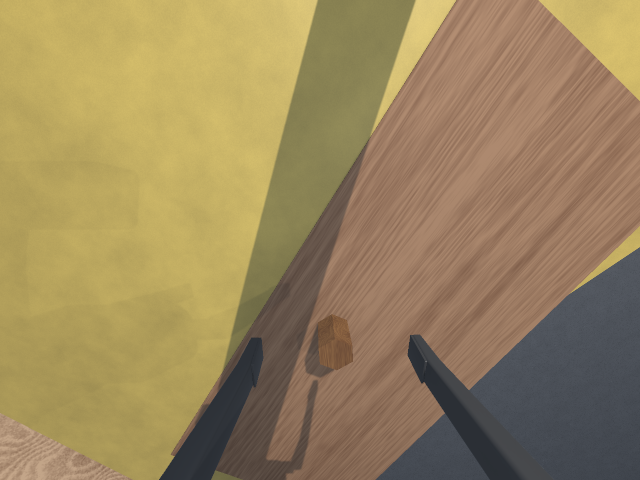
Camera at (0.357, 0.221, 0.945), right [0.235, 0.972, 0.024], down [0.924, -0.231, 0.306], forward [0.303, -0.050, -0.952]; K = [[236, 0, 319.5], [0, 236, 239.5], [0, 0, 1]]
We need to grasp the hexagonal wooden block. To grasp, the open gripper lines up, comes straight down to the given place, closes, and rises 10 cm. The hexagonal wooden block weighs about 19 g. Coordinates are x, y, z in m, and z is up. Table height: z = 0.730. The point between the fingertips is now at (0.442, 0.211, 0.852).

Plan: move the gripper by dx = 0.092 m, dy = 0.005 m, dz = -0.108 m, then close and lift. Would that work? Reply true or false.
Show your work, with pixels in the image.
Open fingertips: (316, 338) and (384, 337)
Their height above the table: 0.013 m
Way in: clear.
The fingers overlap it by 0.025 m from their tips.
Width at the pads: 0.030 m
Once gripped, the pads press on it head-on.
Weight: about 19 g
Center of mass: (334, 340), 0.002 m horizontally from the middle of where it's gripped
The pads can hold that.
Answer: true
